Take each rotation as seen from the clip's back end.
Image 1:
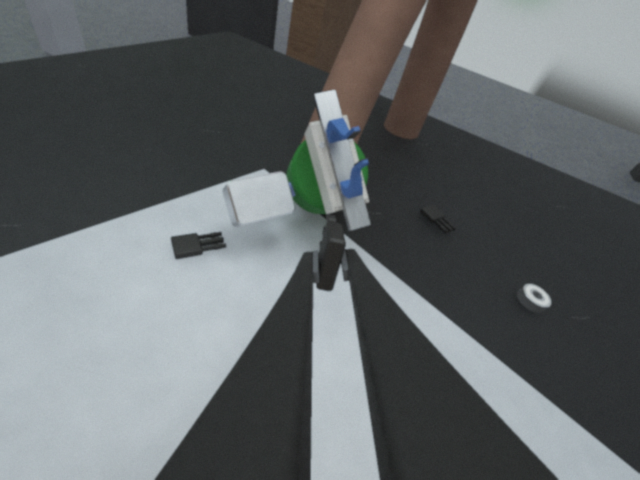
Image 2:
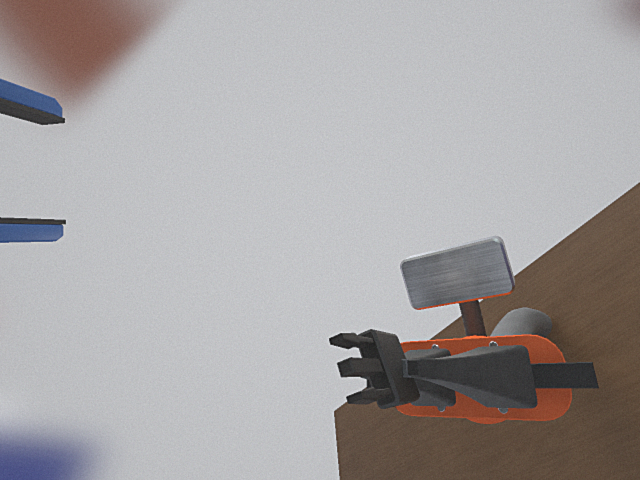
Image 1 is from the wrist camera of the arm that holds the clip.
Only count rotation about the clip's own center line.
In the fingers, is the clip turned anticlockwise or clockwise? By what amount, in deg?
clockwise, 18°
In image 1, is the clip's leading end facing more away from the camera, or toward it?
away
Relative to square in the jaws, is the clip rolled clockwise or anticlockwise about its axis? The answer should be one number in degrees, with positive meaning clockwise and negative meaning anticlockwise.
18
